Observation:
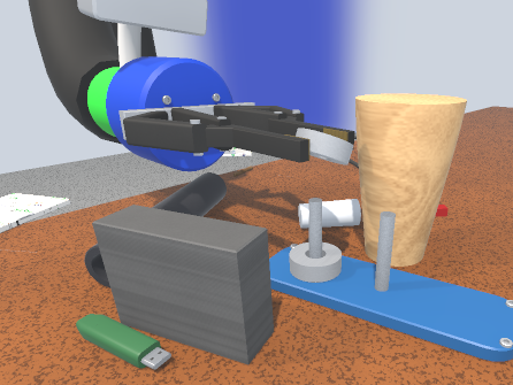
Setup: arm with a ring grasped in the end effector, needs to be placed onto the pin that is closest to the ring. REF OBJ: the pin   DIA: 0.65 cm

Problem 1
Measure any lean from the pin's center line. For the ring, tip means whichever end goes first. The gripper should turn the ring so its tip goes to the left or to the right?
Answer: So the tip goes to the right.

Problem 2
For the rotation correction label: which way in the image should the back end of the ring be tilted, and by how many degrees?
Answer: Left, 16.8°

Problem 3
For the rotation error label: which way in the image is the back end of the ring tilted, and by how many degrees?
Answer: Right, 16.8°

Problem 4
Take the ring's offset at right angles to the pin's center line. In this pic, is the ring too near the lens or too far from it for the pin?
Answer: Too far

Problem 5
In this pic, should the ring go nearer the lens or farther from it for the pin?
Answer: Nearer

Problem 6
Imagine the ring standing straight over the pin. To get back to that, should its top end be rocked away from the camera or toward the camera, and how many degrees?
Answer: Toward the camera, 17.3 degrees.

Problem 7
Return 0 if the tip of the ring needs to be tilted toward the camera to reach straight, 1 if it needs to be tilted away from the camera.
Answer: 1

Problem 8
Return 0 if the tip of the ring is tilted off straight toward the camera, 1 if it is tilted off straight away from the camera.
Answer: 0

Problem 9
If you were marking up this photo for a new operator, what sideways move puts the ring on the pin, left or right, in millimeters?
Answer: Left, 2.2 mm

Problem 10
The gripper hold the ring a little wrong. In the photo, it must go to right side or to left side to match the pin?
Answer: Left side
